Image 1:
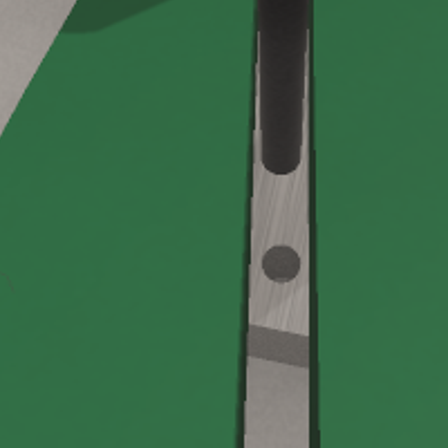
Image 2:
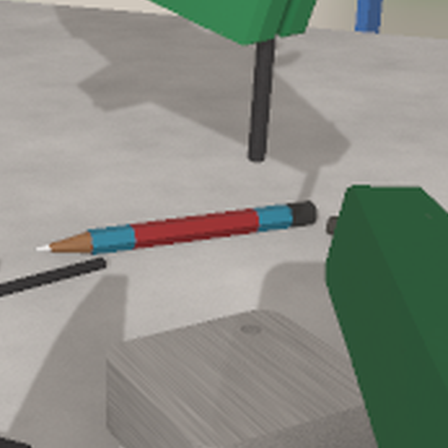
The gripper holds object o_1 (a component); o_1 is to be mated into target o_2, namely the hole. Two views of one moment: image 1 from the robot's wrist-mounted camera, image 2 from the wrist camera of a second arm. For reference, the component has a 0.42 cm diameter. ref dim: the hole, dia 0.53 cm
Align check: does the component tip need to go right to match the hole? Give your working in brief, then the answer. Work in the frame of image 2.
Lower end at (256, 160), hole at (251, 329)
Gap along the axis ≈ 44.4 mm
Pushed straight in, it lands at (246, 327)
Its miss has a component of 5.1 px left
Scale that way ≈ 4.04 px/mm
Offset = 5.1 / 4.04 = 1.3 mm
Answer: Yes
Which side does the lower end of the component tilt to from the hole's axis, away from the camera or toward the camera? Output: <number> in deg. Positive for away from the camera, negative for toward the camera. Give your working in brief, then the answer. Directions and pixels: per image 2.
If it were straight, the component would be seen about 72° from end-on
It's seen about 70° from end-on
Its top leans 72 - 70 = 2° toward the camera, so its lower end points away from the camera
Answer: 2
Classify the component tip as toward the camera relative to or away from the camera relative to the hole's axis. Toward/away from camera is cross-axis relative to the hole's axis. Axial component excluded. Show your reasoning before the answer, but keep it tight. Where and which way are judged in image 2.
Image 2: lower end at (256, 160), hole at (251, 329)
Image 1: lower end at (281, 158), hole at (281, 263)
Let g be the gap along the axis, d the offset away from image 2's camera, and s the offset to the right in image 2
s ≈ -1.3 mm
In image 2 it looks 39.6 mm out along the axis: 0.88 g + 0.47 d = 39.6
In image 1 it looks 10.8 mm out along the axis: 0.28 g - 0.63 d + 0.73 s = 10.8
Solving: g = 44.4 mm, d = 1.1 mm
Answer: Away
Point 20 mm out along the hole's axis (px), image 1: (280, 217)
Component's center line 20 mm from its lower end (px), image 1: (282, 73)
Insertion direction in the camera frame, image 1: [-0.01, 0.49, 0.87]
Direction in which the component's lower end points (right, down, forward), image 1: [-0.02, 0.52, 0.85]
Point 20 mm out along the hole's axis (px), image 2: (255, 256)
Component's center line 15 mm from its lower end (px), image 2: (261, 98)
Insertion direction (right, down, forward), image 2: [0.03, 0.92, 0.39]
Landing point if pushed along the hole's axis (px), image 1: (283, 274)
